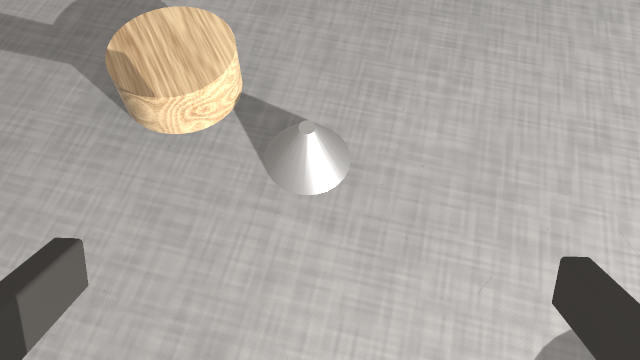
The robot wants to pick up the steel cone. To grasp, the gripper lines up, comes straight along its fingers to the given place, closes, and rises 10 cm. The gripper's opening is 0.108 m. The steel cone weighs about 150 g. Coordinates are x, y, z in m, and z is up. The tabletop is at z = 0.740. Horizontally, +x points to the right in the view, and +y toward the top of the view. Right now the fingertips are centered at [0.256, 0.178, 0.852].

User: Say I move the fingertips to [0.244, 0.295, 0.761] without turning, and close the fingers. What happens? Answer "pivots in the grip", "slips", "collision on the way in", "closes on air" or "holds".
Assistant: slips

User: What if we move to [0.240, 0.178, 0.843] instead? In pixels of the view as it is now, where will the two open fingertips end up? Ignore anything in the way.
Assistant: [37, 274] and [472, 290]

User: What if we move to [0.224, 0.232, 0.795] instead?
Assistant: [98, 187] and [375, 197]
